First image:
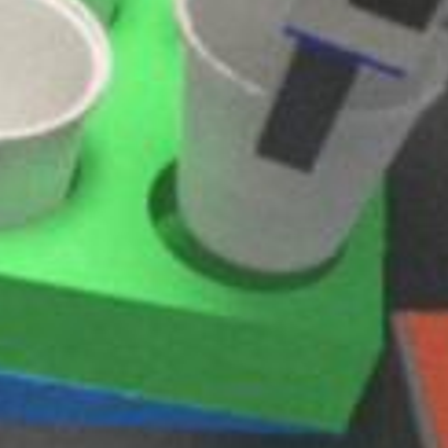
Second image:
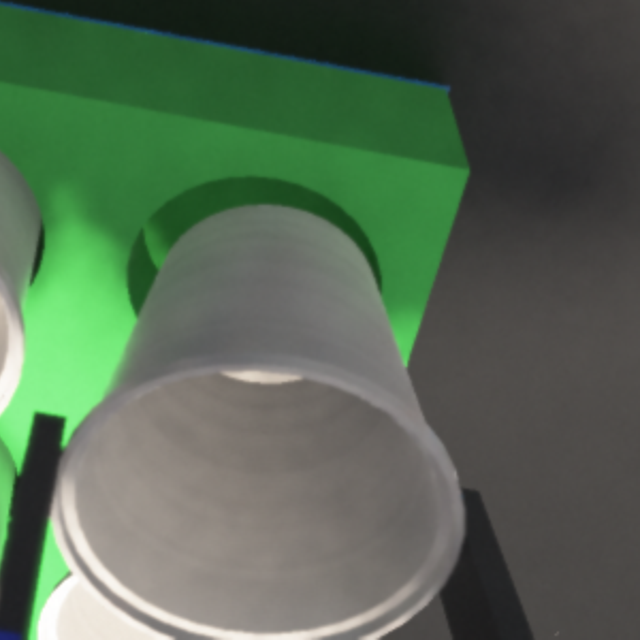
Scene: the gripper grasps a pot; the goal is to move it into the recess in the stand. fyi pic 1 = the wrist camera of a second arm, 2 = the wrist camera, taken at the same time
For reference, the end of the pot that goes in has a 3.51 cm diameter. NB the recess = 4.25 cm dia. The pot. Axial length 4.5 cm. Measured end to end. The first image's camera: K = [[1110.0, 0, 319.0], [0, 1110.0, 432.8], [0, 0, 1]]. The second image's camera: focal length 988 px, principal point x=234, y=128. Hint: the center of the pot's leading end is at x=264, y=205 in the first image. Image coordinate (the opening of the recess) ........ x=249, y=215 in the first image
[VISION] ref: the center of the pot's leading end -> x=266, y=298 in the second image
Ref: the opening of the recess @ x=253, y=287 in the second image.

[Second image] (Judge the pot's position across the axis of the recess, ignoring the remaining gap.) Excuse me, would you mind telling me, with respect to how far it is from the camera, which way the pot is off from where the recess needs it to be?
Too near the camera

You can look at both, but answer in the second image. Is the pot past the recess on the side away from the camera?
No
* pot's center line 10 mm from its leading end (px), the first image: x=274, y=169
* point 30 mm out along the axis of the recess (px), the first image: x=280, y=100
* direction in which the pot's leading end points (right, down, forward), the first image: [-0.24, 0.55, 0.80]
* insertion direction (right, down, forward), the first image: [-0.24, 0.56, 0.79]
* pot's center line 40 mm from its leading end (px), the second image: x=256, y=492
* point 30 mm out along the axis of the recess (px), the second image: x=241, y=415
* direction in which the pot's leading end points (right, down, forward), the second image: [0.06, -0.45, 0.89]
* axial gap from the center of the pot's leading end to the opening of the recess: 5.3 mm
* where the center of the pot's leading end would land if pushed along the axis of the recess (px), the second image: x=267, y=279
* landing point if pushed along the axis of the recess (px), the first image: x=258, y=223
